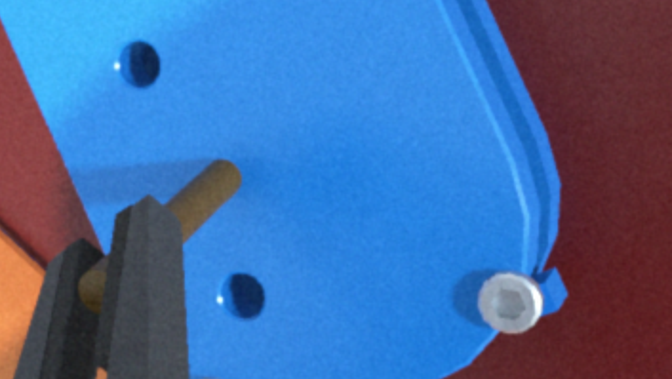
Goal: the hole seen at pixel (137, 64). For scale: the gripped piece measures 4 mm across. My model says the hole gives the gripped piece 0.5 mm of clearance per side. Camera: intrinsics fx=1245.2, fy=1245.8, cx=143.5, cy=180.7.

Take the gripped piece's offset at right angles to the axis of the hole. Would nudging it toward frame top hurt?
No
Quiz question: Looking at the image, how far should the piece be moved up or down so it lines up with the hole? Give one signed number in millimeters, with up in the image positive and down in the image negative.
+14 mm
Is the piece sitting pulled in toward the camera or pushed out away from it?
Pulled in toward the camera, 6 mm.
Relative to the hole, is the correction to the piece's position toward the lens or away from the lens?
Away from the lens
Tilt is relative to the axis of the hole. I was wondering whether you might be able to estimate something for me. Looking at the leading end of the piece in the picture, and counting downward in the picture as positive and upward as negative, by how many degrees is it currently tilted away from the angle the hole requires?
-10°
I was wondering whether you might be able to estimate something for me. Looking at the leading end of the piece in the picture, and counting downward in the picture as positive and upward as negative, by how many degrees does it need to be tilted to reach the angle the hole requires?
+10°
